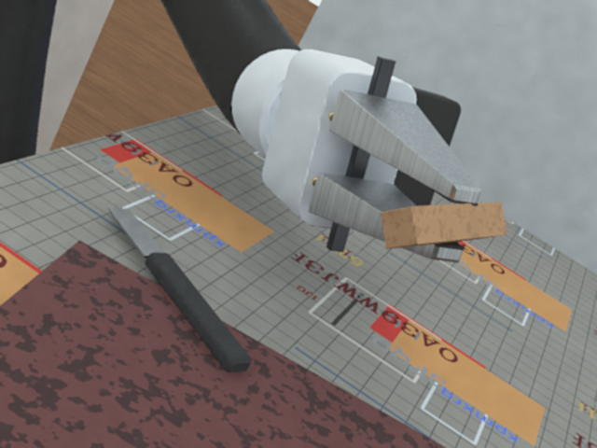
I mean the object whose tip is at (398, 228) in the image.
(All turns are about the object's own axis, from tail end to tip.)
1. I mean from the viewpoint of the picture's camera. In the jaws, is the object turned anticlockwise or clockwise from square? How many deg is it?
29 degrees anticlockwise

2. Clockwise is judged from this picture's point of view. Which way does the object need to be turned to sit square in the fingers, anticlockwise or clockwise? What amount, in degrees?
29 degrees clockwise

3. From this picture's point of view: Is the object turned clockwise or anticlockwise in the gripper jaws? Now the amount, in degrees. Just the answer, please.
29 degrees anticlockwise

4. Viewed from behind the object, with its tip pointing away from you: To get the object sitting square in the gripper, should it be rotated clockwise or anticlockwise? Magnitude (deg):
29 degrees anticlockwise
